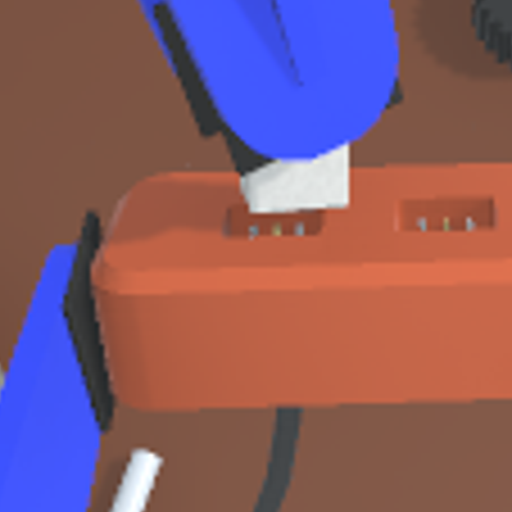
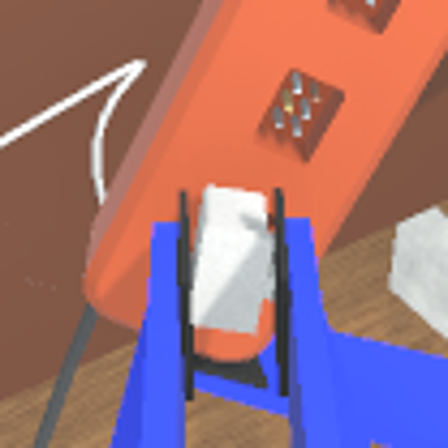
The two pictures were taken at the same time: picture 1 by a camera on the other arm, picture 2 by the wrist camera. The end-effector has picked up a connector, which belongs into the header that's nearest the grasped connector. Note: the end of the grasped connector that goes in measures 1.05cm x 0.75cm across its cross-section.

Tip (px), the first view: x=294, y=197
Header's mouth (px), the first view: x=274, y=219
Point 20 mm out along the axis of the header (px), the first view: x=254, y=41
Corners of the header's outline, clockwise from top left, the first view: x=228, y=204, x=326, y=201, x=321, y=234, x=219, y=237
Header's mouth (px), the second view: x=230, y=239
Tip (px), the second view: x=227, y=227
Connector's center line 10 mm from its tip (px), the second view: x=229, y=260
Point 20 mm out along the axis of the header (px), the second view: x=233, y=322
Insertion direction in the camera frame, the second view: [-0.03, -0.51, 0.86]
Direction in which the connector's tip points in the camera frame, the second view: [-0.03, -0.43, 0.90]
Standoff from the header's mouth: 2 mm
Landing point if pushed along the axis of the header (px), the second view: x=227, y=220
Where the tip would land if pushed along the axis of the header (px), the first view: x=295, y=212

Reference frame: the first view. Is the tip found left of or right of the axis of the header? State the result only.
Right

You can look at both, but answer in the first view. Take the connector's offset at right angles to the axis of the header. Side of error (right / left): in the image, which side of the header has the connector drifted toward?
Right

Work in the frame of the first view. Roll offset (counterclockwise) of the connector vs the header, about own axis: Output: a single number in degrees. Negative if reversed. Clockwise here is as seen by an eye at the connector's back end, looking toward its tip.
16.1

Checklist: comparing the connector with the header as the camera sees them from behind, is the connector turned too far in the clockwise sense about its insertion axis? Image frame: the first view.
No

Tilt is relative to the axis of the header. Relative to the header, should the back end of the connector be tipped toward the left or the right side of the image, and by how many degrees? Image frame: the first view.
Toward the left side, 4.8 degrees

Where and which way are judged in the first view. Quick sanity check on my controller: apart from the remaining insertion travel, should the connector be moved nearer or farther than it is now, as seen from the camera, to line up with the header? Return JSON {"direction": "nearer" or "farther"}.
{"direction": "nearer"}

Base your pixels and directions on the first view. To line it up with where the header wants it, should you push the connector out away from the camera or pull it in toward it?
Pull in

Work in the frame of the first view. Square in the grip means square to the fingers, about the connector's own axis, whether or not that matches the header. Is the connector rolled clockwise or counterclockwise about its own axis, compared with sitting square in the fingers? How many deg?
Clockwise, 11.4°
